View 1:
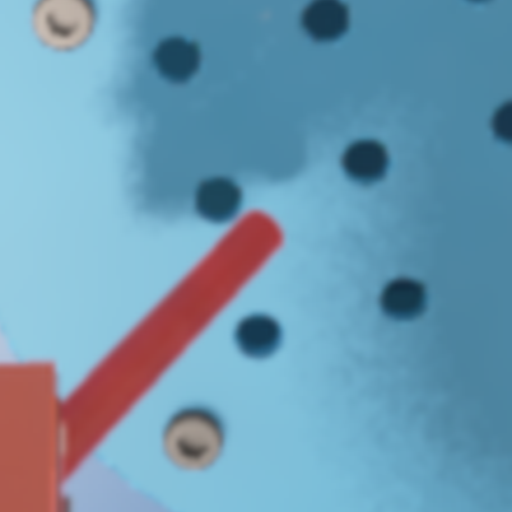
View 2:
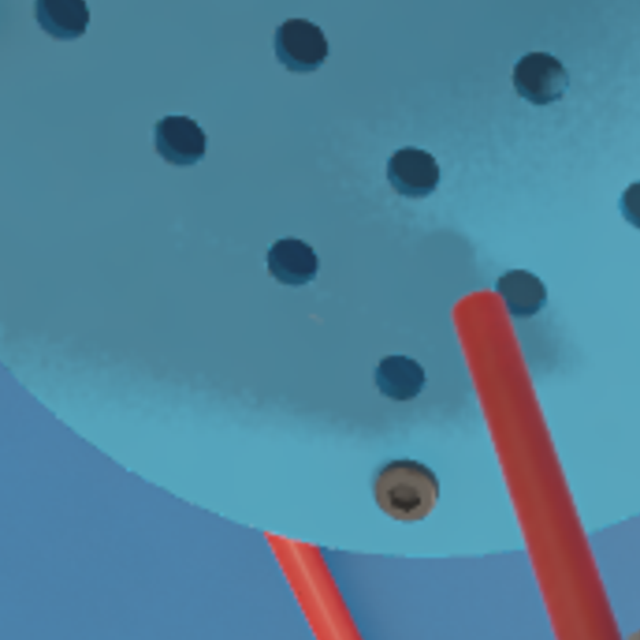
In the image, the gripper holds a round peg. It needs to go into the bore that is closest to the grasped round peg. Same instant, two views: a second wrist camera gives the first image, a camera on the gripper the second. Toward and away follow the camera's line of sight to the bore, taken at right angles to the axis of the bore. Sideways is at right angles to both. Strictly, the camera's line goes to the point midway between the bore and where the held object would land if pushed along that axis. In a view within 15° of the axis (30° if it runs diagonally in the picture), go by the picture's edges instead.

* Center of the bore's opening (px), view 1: [218, 200]
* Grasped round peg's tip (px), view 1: [262, 231]
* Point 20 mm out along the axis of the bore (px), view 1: [223, 295]
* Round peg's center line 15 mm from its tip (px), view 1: [167, 331]
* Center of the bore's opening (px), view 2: [519, 294]
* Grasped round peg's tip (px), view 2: [477, 308]
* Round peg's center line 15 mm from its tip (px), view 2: [531, 467]
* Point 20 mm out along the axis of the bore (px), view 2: [474, 425]
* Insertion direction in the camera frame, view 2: [0.06, -0.36, 0.93]
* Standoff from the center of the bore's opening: 8 mm
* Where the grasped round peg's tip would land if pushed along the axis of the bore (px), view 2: [496, 260]
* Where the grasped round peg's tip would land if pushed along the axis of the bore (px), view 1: [258, 195]
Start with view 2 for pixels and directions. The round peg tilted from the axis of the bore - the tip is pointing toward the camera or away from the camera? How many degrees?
Toward, 16 degrees
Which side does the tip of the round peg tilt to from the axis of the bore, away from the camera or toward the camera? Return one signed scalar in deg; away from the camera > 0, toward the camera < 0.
-16
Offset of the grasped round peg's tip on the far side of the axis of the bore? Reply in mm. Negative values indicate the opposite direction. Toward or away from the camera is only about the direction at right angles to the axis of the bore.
-2
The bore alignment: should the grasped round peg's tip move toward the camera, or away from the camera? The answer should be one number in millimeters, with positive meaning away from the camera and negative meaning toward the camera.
2
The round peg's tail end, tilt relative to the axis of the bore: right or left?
Right
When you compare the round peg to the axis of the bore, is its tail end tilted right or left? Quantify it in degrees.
Right, 31 degrees
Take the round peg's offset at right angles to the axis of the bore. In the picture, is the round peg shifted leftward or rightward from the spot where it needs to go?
It's shifted leftward.
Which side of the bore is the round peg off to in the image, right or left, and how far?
Left, 3 mm
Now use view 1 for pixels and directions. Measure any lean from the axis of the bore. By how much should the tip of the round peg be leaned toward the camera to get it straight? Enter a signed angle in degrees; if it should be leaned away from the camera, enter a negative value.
-12°
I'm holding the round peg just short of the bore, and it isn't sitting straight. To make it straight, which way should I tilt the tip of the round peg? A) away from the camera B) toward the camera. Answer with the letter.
A
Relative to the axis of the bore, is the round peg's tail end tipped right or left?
Left
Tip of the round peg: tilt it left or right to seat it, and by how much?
Left by 33°
